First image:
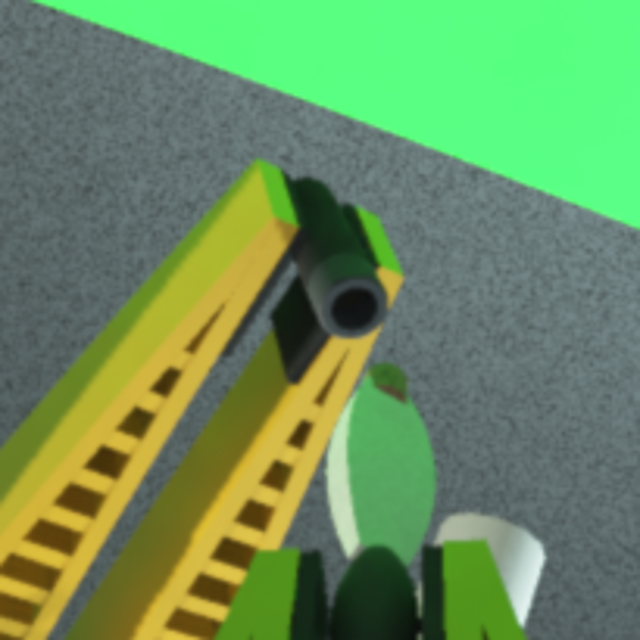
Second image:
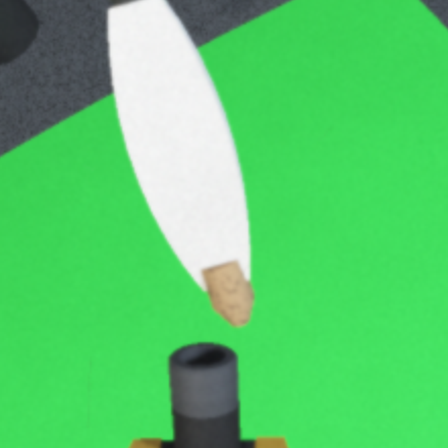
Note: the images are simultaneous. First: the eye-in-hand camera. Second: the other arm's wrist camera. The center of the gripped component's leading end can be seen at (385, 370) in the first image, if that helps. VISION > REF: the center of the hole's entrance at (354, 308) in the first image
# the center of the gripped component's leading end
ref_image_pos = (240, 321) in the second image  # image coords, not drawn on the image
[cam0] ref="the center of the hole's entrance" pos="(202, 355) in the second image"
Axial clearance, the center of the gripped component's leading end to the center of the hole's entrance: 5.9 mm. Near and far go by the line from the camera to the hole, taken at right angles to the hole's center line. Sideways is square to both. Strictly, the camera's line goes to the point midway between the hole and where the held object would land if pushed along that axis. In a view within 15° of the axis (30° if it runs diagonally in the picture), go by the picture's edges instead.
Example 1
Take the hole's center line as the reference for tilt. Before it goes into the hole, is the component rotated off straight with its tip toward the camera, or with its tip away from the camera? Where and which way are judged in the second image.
It's rotated with its tip away from the camera.

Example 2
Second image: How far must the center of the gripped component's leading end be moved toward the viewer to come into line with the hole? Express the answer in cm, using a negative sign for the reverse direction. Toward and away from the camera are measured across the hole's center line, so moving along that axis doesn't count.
-0.38

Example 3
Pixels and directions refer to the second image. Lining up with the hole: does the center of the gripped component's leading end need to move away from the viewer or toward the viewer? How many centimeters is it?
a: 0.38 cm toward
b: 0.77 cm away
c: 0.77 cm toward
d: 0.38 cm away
d

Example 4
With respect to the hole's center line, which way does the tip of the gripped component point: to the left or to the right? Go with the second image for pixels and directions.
Right

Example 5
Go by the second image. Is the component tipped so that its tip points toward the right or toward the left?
Its tip points toward the right.

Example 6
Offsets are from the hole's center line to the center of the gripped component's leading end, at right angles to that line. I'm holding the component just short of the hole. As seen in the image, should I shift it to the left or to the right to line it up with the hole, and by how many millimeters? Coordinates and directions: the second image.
To the left, 4.8 mm

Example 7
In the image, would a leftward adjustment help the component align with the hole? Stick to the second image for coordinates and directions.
Yes
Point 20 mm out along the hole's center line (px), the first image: (397, 394)
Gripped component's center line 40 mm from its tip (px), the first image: (377, 569)
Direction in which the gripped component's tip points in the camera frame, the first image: [-0.02, -0.42, 0.91]
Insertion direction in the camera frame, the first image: [-0.29, -0.46, 0.84]
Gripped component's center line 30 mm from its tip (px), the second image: (160, 80)
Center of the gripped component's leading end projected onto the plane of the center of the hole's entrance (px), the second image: (242, 367)
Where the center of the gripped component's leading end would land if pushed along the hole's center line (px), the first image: (373, 346)
